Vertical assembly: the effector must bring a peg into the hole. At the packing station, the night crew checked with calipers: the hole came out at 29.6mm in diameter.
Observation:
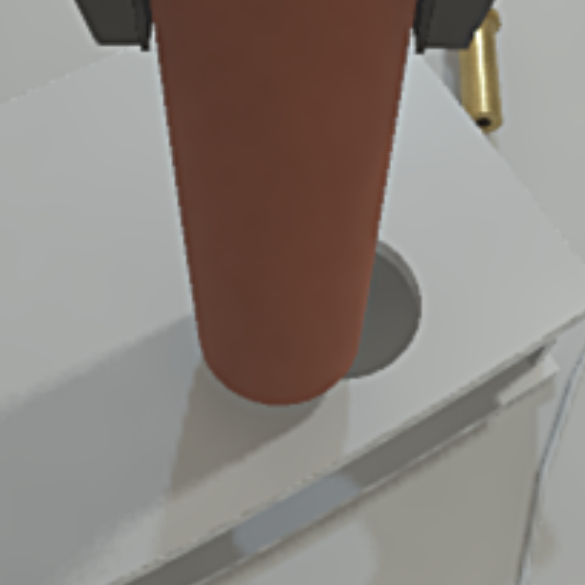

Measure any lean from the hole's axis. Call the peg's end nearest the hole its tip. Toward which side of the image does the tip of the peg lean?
Right
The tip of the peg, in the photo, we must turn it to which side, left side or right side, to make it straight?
left
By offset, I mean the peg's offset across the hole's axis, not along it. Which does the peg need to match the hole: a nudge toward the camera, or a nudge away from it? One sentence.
It needs a nudge away from the camera.
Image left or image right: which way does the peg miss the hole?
Image left
